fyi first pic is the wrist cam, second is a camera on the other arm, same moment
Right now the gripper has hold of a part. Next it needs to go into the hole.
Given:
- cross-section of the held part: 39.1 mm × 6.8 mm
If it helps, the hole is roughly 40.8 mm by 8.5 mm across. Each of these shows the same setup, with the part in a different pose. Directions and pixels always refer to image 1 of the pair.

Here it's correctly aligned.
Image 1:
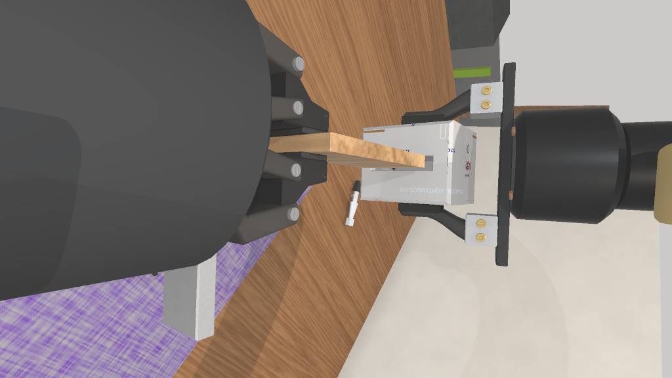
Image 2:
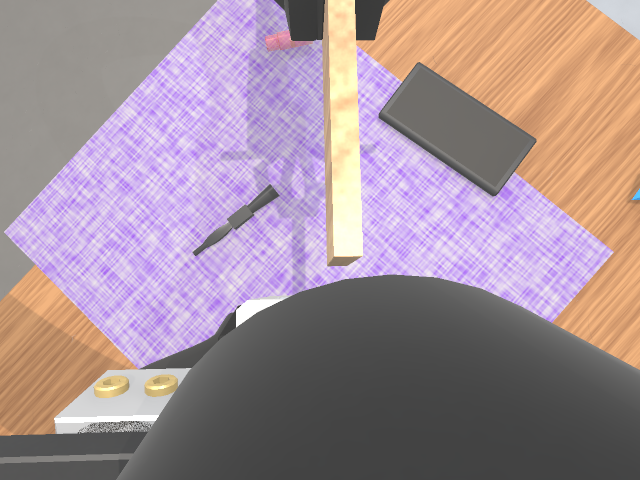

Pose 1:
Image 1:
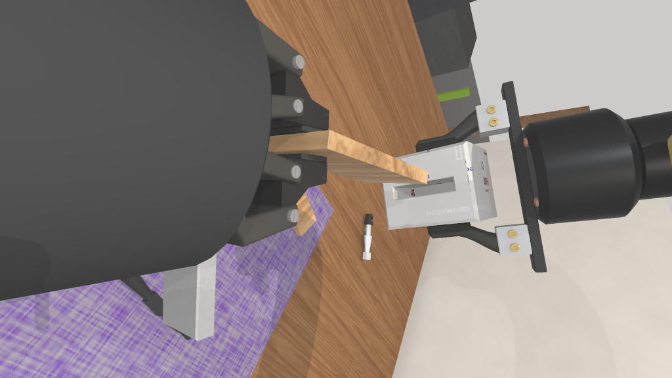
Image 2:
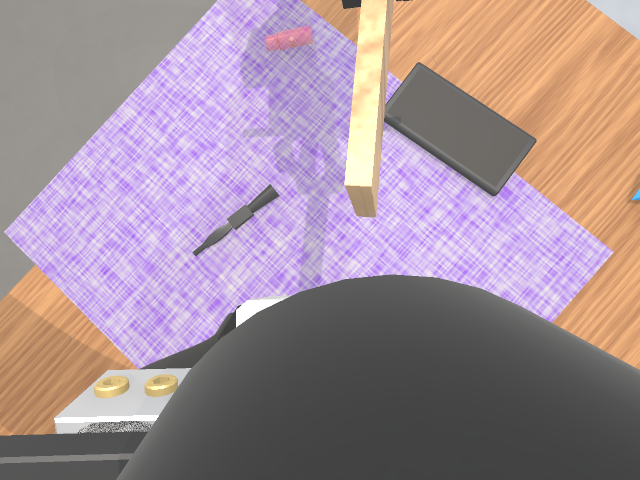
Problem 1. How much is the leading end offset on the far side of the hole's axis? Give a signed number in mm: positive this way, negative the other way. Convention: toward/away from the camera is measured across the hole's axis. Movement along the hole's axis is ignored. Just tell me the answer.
+5.8

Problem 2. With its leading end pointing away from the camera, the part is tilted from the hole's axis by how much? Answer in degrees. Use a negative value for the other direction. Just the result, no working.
-2

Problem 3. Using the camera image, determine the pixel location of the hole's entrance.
x=422, y=188

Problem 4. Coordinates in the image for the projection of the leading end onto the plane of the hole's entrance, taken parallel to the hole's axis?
x=414, y=179

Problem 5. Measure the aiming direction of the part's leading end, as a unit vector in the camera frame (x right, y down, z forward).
[0.61, 0.13, 0.78]
